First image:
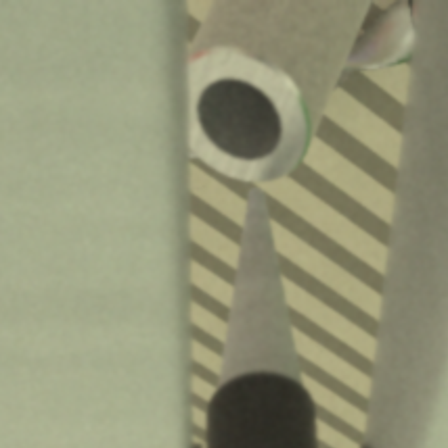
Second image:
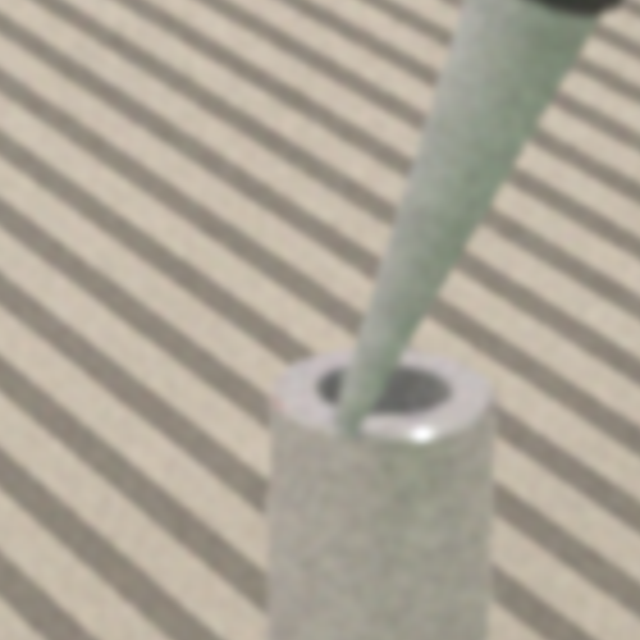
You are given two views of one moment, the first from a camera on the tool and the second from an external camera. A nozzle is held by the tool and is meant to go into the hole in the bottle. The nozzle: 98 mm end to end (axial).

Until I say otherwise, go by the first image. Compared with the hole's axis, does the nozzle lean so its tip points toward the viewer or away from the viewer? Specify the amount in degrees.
15° away

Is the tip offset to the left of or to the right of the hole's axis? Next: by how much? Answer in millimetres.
5.5 mm right

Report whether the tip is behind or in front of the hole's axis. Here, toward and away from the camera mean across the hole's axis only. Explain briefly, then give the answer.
The first image: tip at (256, 194), hole at (239, 120)
The second image: tip at (342, 430), hole at (383, 389)
Let g be the gap along the axis, d the offset away from the first image's camera, and s the offset to the right in the first image
s ≈ 5.5 mm
In the first image it looks 6.2 mm out along the axis: 0.68 g + 0.73 d - 0.02 s = 6.2
In the second image it looks -3.2 mm out along the axis: 0.92 g - 0.24 d - 0.3 s = -3.2
Solving: g = 0.5 mm, d = 8.2 mm
=> behind

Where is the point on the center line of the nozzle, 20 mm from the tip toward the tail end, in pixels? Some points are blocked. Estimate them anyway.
(258, 298)

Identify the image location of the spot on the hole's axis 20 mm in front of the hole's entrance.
(182, 242)

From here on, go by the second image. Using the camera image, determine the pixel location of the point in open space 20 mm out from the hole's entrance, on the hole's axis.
(390, 144)

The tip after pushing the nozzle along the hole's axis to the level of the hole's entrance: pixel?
(342, 436)

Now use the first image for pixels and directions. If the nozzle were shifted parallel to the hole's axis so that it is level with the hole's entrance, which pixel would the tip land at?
(257, 191)
